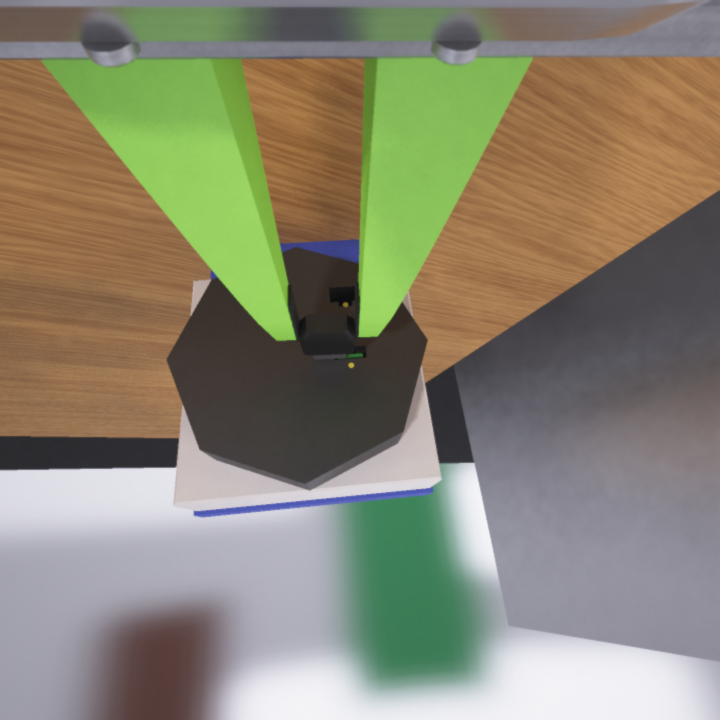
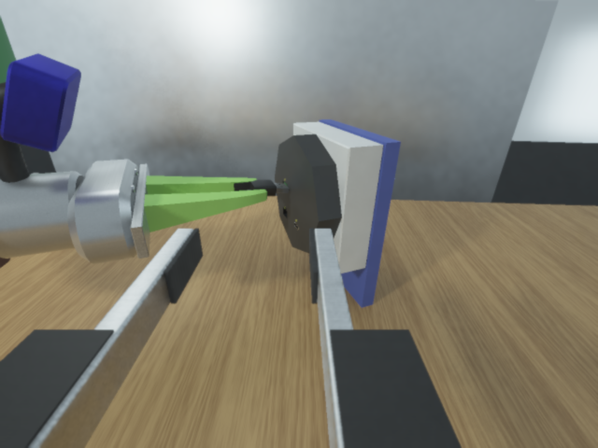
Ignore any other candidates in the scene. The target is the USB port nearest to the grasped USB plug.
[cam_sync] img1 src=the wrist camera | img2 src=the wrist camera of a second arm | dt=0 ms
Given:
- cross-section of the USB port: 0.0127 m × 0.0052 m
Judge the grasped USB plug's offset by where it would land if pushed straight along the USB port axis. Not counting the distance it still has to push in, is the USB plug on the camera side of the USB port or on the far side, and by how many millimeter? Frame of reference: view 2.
On the camera side, 7.4 mm.
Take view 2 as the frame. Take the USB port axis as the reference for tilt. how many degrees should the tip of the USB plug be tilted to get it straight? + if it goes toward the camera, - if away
+2.7°
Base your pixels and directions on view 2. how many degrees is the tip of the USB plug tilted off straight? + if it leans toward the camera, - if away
-2.7°
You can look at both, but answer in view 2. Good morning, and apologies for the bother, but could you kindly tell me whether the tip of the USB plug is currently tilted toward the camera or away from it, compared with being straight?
Away
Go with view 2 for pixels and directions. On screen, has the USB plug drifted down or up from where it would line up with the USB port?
Down
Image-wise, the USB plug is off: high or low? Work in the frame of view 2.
Low
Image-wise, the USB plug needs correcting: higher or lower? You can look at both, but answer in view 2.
Higher
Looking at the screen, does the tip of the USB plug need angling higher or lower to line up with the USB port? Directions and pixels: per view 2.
Higher
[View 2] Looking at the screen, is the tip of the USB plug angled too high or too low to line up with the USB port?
Too low
